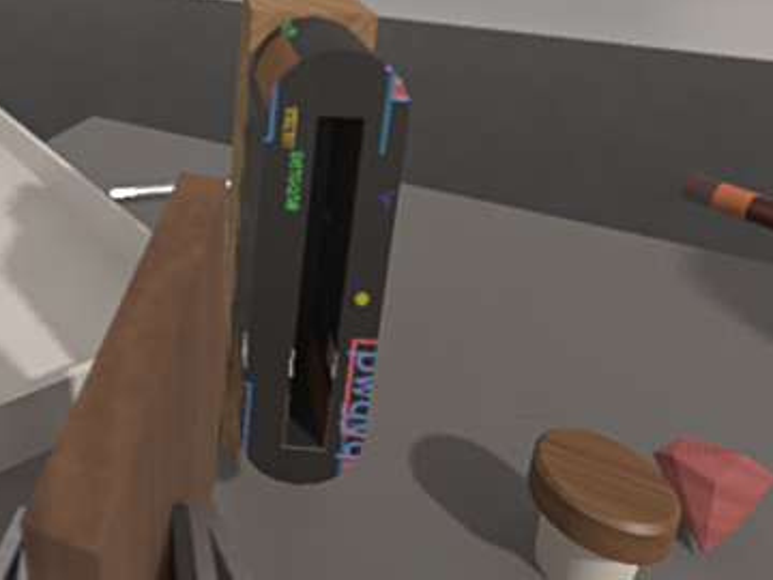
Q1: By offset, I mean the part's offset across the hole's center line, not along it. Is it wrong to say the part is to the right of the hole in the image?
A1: Yes
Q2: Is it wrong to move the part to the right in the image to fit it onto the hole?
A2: No
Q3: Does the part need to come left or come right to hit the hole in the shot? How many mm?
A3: Right, 20 mm
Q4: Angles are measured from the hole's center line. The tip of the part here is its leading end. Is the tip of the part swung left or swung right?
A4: It's swung right.
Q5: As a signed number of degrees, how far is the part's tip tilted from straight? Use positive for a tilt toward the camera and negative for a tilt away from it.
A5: +7°
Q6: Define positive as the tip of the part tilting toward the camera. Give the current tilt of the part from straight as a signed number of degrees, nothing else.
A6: 7
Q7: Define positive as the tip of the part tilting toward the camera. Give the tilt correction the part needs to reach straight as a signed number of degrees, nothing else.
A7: -7
